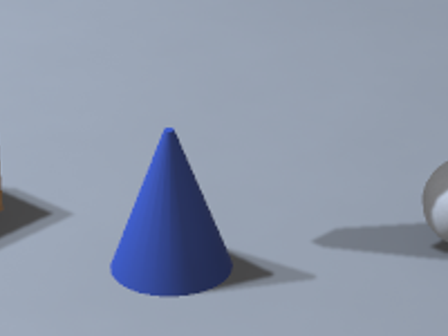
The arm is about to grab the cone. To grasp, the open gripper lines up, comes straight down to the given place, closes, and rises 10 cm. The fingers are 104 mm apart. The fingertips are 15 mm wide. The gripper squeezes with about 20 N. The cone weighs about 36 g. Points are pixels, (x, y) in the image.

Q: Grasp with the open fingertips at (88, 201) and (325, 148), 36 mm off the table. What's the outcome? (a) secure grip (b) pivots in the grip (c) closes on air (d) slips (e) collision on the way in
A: a
